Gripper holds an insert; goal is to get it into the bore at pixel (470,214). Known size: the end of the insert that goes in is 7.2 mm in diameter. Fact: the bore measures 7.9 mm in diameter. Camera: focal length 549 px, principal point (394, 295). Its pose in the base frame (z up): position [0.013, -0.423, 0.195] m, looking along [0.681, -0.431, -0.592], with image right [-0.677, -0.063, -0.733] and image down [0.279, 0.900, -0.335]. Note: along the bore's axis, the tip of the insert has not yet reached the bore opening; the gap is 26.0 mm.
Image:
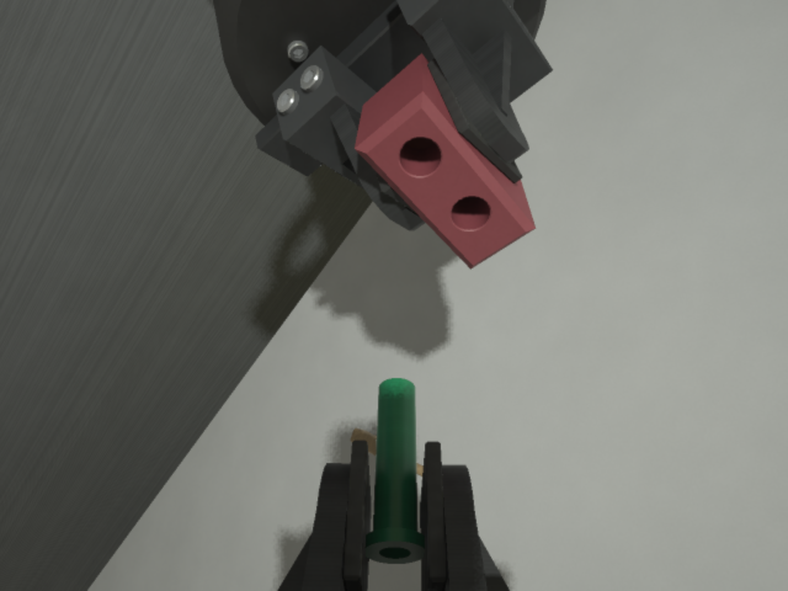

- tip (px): (397, 388)
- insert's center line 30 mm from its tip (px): (395, 548)
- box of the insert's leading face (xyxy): [378, 377, 415, 399]
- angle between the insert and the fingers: 0°
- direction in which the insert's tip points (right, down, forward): [0.01, -0.71, 0.70]
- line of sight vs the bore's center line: 32°
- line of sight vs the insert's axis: 55°
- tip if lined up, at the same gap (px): (482, 296)
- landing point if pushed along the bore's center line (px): (399, 301)
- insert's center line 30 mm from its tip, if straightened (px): (392, 540)
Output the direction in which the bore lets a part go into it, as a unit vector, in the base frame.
[0.33, -0.91, -0.26]
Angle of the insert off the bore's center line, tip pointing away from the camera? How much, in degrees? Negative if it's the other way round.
-6
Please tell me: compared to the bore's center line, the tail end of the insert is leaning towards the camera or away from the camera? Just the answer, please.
away
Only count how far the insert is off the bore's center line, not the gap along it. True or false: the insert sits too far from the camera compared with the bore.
True
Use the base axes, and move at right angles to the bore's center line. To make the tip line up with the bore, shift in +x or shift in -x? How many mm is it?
-x, 25.1 mm
